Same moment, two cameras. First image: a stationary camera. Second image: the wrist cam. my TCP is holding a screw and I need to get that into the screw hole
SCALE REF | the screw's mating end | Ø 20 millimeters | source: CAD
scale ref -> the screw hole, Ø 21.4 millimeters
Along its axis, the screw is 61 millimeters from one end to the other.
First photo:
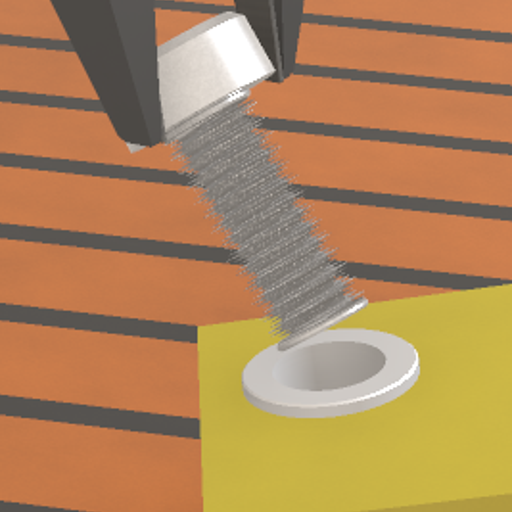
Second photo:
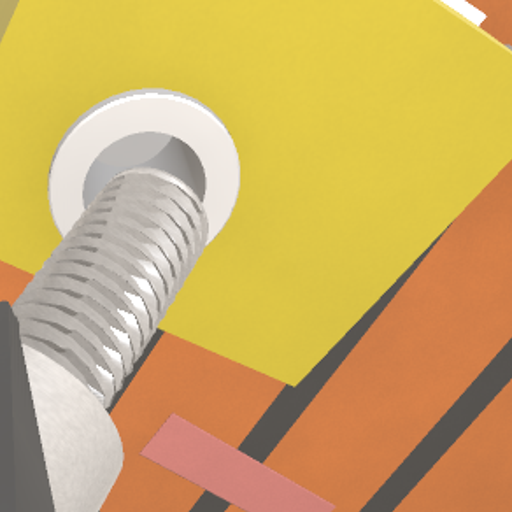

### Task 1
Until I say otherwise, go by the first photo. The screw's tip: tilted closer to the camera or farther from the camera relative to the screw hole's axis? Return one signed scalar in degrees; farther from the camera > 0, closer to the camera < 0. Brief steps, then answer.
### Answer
If it were straight, the screw would be seen about 65° from end-on
It's seen about 88° from end-on
Its rear end leans 88 - 65 = 23° farther from the camera, so its tip points closer to the camera
Final answer: -23
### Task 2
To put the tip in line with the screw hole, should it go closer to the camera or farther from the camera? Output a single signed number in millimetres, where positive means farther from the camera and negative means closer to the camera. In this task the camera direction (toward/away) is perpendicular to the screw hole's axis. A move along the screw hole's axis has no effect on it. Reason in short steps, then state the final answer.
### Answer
The first photo: tip at (324, 328), screw hole at (328, 365)
The second photo: tip at (154, 217), screw hole at (144, 192)
Let g be the gap along the axis, d the offset away from the first photo's camera, and s the offset to the right in the first photo
s ≈ 0.1 mm
In the first photo it looks 7.1 mm out along the axis: 0.9 g + 0.43 d = 7.1
In the second photo it looks 4.4 mm out along the axis: 0.46 g - 0.62 d - 0.64 s = 4.4
Solving: g = 8.4 mm, d = -1.0 mm
Final answer: 1.0
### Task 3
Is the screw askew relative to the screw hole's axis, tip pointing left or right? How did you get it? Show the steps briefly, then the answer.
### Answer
Tip at (324, 328)
50 mm back along its center line: (195, 99)
If it were straight, that would be at (291, 81)
The difference has a component of 99.2 px left
At about 5.47 px/mm, that's 99.2 / 5.47 = 18.1 mm
Its rear end leans asin(18.1 / 50) = 21° that way, so its tip points right
Final answer: right
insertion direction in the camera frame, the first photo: [0.21, 0.89, 0.41]
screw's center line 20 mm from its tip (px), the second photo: (103, 292)
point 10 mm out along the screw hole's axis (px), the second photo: (150, 220)
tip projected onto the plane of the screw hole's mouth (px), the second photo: (148, 193)
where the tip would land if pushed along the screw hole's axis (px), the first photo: (329, 367)
